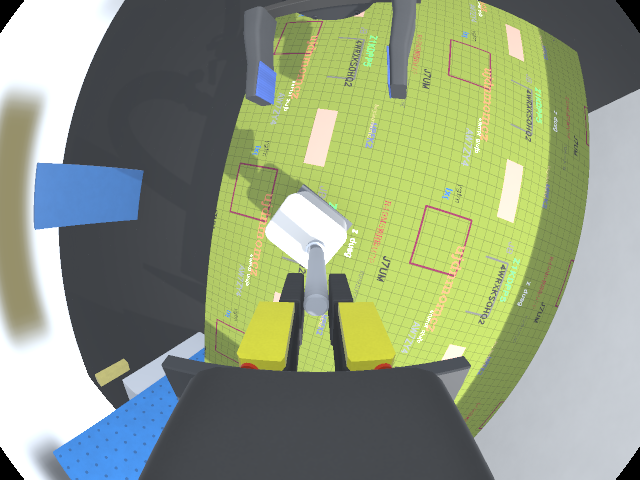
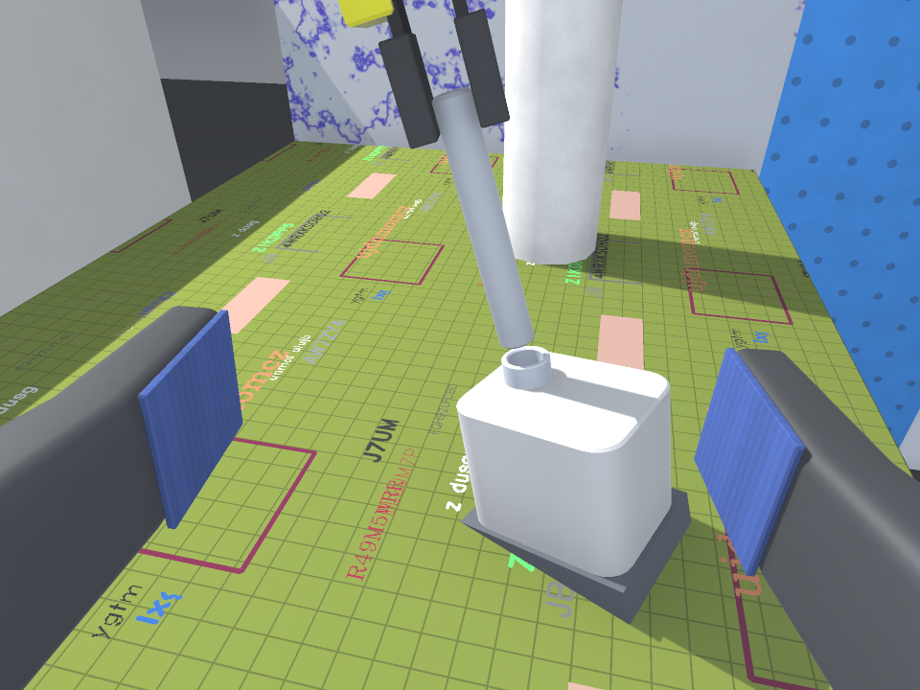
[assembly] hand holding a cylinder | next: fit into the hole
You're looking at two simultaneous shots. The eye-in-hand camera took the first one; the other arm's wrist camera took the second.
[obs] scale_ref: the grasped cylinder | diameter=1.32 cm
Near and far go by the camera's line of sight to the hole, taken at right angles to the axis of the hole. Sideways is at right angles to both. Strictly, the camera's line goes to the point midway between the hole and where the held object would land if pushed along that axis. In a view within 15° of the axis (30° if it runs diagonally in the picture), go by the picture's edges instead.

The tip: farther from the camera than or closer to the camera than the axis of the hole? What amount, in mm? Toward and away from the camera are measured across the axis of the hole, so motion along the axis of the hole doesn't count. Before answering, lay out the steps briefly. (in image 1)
Image 1: tip at (316, 254), hole at (315, 252)
Image 2: tip at (517, 341), hole at (525, 356)
Let g be the gap along the axis, d the offset away from image 1's camera, and s the offset to the right in image 1
s ≈ 1.9 mm
In image 1 it looks 1.2 mm out along the axis: 0.31 g + 0.95 d - 0.01 s = 1.2
In image 2 it looks 5.9 mm out along the axis: 0.89 g + 0.44 d + 0.16 s = 5.9
Solving: g = 6.7 mm, d = -0.9 mm
So: 0.9 mm closer
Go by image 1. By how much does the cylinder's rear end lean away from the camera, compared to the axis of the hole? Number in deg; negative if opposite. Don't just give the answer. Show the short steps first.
If it were straight, the cylinder would be seen about 19° from end-on
It's seen about 17° from end-on
Its rear end leans 19 - 17 = 2° closer to the camera, so its tip points farther from the camera
So: -2
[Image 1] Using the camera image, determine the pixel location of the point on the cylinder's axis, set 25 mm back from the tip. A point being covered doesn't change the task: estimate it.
(316, 264)
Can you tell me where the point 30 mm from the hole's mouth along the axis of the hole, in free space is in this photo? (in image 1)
(310, 263)
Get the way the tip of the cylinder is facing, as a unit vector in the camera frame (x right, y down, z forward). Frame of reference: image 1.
[-0.01, -0.24, 0.97]
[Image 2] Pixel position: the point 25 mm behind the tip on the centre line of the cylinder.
(501, 280)
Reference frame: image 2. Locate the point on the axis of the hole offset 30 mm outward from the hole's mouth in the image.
(516, 282)
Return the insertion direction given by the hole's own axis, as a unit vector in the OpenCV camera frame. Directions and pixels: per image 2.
[0.16, 0.88, 0.45]
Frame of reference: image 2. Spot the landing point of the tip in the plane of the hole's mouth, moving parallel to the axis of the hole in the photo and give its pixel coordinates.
(519, 357)
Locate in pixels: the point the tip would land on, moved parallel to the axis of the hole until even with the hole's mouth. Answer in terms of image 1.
(317, 251)
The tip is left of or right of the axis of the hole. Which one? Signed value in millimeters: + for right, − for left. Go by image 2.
-2.2
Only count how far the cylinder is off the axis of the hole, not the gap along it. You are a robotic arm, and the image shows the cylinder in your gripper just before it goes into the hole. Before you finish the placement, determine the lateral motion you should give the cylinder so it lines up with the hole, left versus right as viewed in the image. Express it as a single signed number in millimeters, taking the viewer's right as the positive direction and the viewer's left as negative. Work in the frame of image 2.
+2.2 mm
